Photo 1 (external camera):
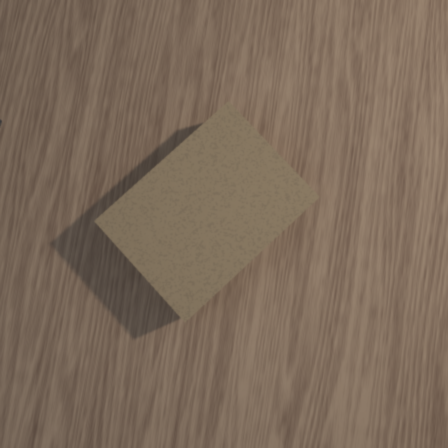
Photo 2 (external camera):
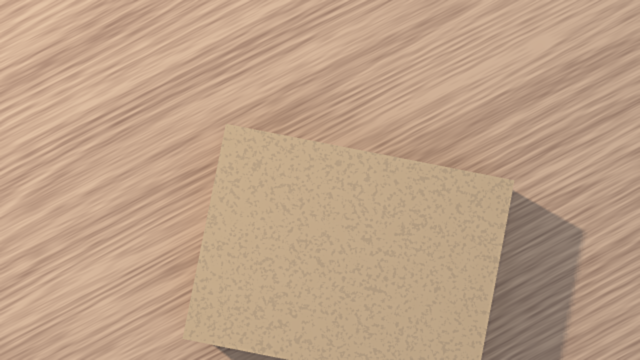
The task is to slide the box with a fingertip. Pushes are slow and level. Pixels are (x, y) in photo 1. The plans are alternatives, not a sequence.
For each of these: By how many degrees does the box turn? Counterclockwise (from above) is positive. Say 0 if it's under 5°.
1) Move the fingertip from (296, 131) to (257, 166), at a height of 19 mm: 0
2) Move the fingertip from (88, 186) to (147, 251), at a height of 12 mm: 22
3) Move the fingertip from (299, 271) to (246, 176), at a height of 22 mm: 38
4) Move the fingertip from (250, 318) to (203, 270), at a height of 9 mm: -23
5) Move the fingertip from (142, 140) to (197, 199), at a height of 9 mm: 0
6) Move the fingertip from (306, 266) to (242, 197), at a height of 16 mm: 30
